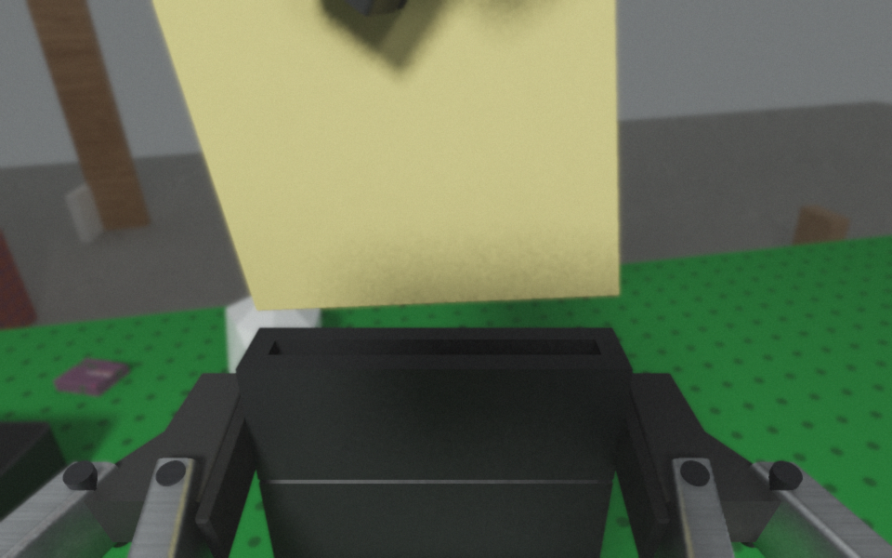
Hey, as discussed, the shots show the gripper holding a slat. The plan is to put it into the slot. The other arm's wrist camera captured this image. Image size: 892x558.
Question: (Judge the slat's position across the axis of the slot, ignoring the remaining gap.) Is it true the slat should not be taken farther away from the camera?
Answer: No

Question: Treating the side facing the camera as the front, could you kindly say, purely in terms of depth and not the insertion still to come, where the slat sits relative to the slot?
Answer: In front of it

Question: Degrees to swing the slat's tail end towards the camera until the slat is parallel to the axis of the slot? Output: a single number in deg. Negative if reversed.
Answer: 1

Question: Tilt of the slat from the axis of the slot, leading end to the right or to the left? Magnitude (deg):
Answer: 8° right

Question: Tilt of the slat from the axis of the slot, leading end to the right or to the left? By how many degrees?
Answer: 8° right

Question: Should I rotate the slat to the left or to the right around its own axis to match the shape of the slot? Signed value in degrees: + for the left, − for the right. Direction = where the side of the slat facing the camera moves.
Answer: -10

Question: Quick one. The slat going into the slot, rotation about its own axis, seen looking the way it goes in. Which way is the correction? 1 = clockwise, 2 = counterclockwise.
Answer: 2

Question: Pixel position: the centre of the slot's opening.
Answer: (435, 347)

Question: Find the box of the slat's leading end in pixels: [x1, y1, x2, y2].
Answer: [256, 283, 619, 311]

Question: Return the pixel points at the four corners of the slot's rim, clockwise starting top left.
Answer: (275, 339), (595, 339), (601, 354), (267, 354)

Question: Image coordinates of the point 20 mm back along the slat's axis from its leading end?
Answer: (406, 182)

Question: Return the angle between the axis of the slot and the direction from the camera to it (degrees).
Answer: 57

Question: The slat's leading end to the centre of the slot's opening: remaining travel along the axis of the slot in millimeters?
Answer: 14.4 mm

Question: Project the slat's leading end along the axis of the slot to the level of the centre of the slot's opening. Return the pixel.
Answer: (429, 369)

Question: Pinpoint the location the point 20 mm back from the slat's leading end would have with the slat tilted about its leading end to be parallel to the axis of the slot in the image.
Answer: (425, 181)
